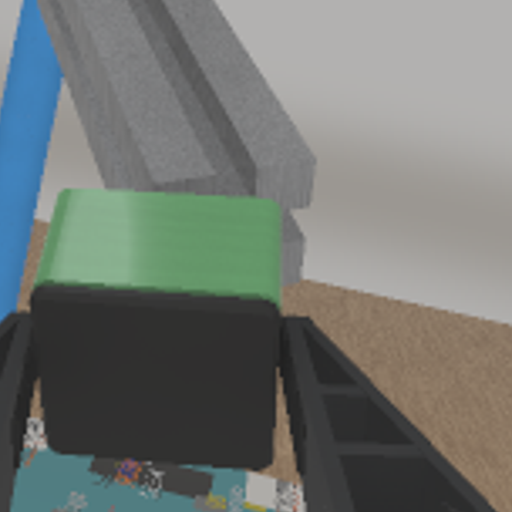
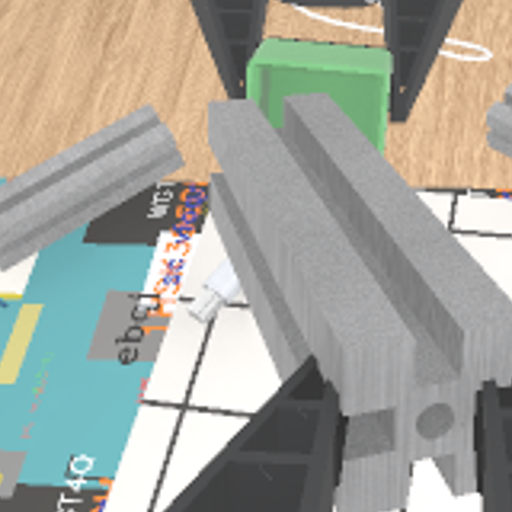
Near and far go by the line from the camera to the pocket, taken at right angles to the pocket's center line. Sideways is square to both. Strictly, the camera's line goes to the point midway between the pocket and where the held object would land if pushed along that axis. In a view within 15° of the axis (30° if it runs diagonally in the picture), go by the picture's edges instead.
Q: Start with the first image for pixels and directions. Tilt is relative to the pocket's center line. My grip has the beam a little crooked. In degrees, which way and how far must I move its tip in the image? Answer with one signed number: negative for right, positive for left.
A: 21.5°
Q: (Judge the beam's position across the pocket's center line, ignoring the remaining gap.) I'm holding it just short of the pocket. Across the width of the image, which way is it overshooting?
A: To the right.
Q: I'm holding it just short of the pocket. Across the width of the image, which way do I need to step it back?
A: To the left.
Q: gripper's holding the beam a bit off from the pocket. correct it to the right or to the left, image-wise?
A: to the left
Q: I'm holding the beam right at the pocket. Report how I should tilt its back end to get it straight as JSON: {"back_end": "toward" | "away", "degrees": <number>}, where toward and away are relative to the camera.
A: {"back_end": "toward", "degrees": 1.7}
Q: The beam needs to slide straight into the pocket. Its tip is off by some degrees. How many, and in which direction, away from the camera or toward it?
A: 1.7 degrees, toward the camera.
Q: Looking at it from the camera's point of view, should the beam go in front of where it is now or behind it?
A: front
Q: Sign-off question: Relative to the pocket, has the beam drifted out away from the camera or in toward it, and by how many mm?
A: Out away from the camera, 1.6 mm
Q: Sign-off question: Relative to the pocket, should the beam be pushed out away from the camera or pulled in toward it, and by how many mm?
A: In toward the camera, 1.6 mm
